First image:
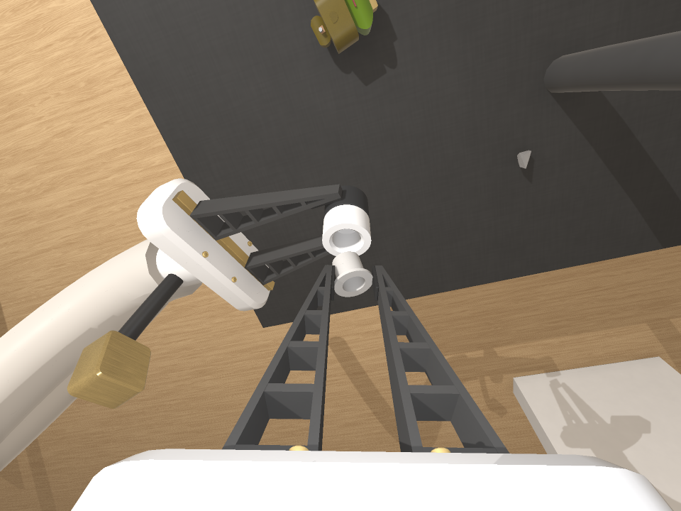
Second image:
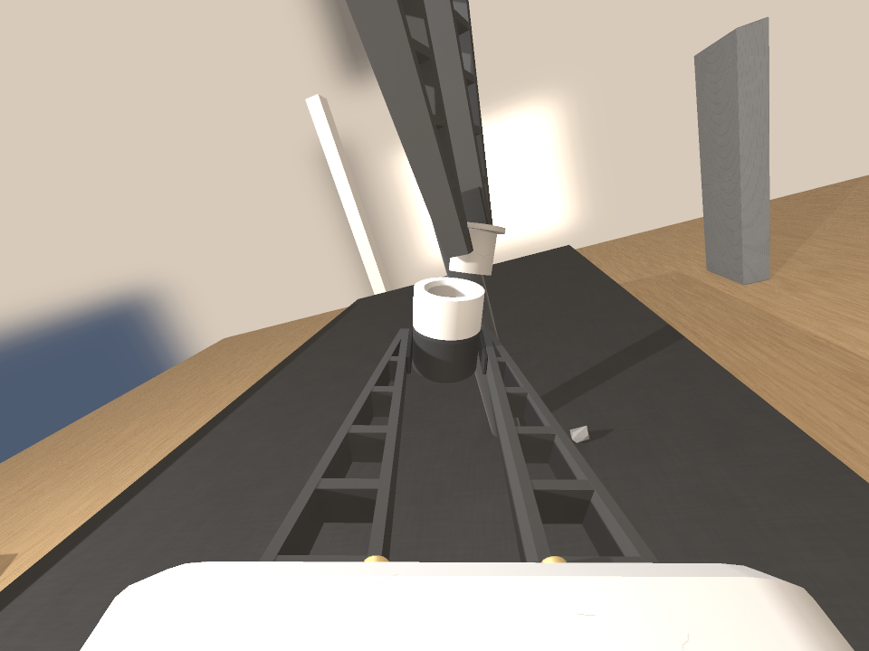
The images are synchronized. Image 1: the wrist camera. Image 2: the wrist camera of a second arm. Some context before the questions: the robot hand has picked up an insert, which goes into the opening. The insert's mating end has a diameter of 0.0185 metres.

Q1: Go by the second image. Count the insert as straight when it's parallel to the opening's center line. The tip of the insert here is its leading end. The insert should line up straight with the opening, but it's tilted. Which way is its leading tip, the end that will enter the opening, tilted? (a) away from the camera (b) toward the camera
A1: b

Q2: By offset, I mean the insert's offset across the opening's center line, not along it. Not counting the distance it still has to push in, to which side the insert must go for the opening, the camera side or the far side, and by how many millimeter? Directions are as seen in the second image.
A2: To the far side, 4 mm.

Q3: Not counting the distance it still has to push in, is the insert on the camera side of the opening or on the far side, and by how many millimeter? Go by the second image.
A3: On the camera side, 4 mm.

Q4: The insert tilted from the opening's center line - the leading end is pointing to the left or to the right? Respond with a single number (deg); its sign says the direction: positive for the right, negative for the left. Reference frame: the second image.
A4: -3
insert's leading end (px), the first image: [345, 261]
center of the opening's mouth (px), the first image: [346, 241]
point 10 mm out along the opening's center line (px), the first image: [346, 252]
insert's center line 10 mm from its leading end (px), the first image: [349, 272]
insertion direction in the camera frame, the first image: [0.01, -0.74, 0.67]
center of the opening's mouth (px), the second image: [449, 288]
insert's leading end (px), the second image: [469, 272]
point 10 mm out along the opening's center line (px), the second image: [450, 266]
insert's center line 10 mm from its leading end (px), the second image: [473, 249]
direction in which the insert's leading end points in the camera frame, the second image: [-0.12, 0.97, 0.19]
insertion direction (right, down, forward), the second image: [-0.04, 0.90, 0.43]
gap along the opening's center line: 9 mm
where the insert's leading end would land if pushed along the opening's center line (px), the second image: [468, 292]
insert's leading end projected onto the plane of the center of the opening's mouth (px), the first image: [345, 251]
